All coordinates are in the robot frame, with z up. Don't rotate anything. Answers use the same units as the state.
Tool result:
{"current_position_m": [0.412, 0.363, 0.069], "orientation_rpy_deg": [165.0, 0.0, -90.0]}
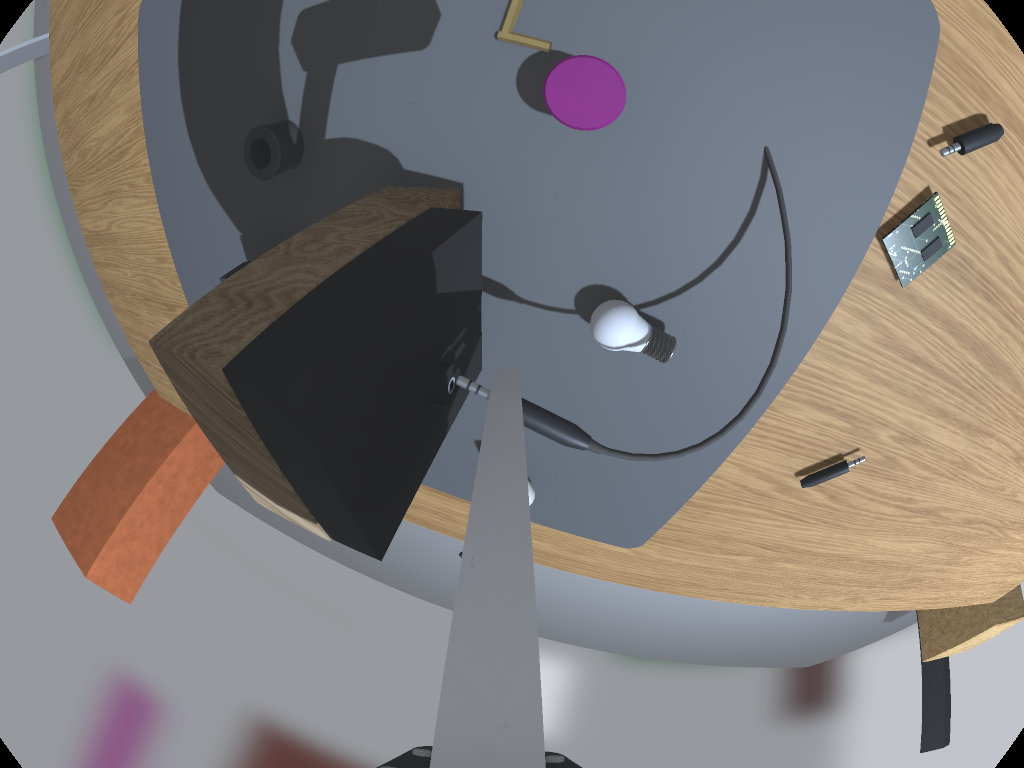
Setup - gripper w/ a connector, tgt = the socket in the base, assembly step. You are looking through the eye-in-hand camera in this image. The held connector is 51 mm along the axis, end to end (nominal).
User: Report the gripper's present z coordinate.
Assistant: 0.069
